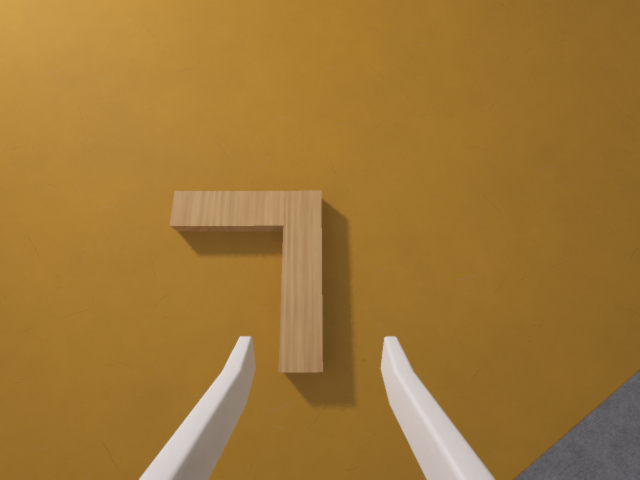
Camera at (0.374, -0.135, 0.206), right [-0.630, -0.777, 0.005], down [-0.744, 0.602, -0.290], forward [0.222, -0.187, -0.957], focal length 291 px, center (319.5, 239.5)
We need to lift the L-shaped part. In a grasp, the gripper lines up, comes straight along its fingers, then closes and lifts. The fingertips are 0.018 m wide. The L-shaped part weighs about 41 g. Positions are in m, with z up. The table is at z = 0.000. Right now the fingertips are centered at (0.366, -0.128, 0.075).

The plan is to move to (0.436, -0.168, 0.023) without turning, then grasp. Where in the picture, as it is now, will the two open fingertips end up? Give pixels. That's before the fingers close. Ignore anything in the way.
(258, 220) and (338, 220)

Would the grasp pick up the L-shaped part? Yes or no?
No

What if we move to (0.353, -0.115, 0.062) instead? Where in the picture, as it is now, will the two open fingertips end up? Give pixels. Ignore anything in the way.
(253, 395) and (374, 395)

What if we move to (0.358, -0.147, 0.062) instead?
(302, 338) and (417, 338)

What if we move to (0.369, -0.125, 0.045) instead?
(257, 346) and (361, 347)

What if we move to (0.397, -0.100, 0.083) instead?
(145, 337) and (280, 337)

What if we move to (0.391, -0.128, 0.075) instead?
(221, 306) and (343, 306)

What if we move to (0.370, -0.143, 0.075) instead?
(276, 321) and (400, 321)

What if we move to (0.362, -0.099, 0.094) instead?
(177, 424) and (336, 424)
